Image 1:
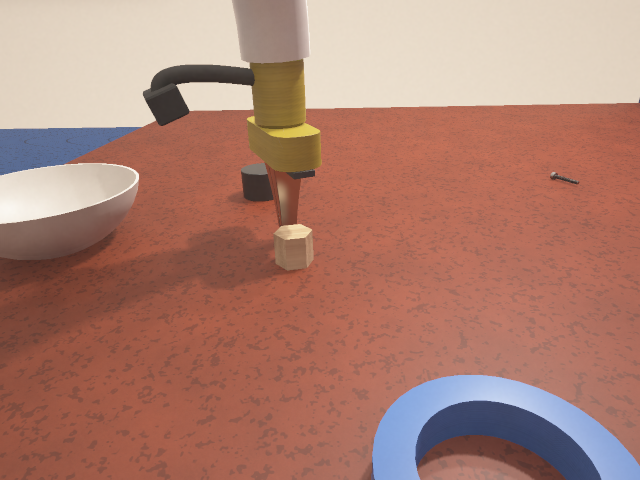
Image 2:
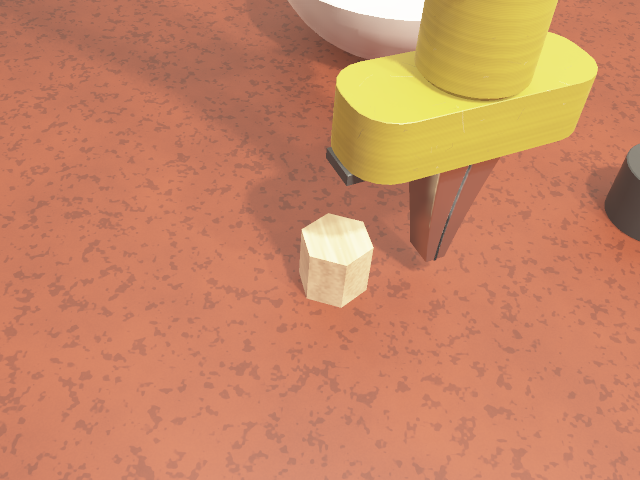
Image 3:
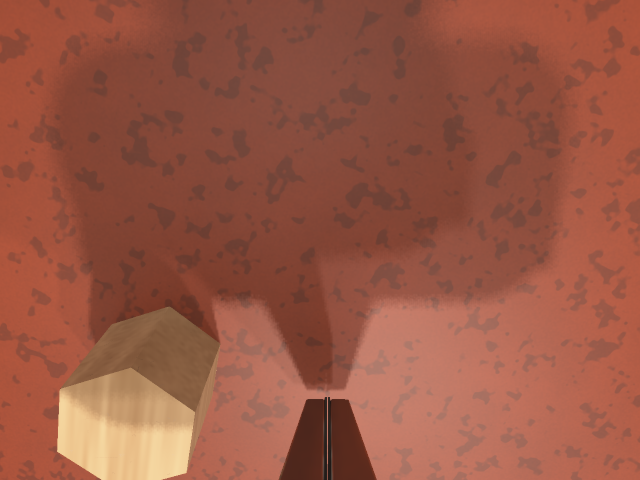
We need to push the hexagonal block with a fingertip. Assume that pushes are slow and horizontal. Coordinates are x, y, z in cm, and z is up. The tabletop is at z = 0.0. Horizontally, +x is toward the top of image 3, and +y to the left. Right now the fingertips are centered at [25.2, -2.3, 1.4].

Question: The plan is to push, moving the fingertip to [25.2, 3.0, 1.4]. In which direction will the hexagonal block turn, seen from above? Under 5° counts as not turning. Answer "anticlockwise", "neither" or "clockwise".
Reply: clockwise
